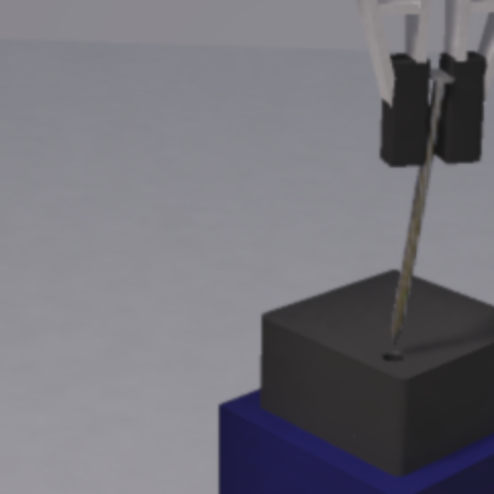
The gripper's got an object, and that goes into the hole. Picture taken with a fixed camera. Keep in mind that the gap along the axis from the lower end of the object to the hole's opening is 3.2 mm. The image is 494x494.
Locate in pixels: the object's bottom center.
(394, 344)

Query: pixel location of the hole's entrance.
(393, 356)

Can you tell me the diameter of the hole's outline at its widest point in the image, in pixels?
22 px

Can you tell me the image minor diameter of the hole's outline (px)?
9 px

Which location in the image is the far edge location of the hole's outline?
(393, 351)

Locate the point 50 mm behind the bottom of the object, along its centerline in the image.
(424, 170)

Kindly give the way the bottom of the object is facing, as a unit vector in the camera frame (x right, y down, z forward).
[-0.14, 0.92, 0.37]

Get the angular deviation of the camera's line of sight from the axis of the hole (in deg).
66 deg

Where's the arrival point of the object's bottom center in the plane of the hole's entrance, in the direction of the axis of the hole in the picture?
(393, 355)

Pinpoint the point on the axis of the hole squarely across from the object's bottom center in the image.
(393, 345)

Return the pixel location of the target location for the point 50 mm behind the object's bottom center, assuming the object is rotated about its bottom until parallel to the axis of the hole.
(401, 163)

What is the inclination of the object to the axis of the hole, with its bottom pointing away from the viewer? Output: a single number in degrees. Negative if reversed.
5

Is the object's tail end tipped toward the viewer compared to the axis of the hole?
yes

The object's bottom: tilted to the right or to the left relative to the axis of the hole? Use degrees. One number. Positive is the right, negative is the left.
-7

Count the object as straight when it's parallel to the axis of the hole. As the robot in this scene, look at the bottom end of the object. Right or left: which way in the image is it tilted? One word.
left
